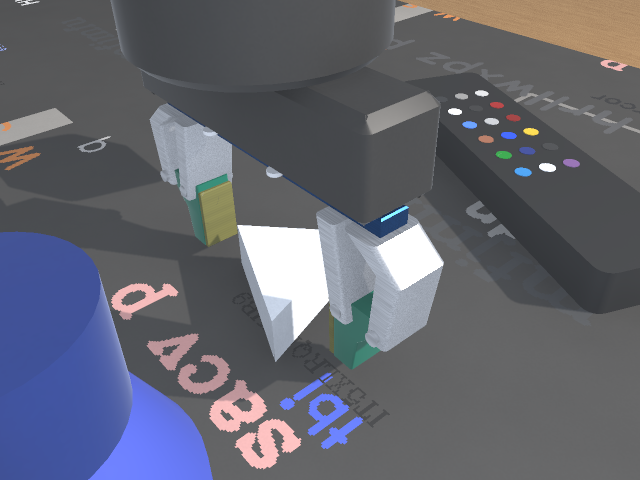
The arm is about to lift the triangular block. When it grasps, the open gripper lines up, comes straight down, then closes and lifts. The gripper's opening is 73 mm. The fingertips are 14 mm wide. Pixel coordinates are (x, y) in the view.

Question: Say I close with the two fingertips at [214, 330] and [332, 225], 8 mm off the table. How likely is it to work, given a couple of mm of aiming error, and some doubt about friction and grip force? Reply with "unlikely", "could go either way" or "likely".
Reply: could go either way
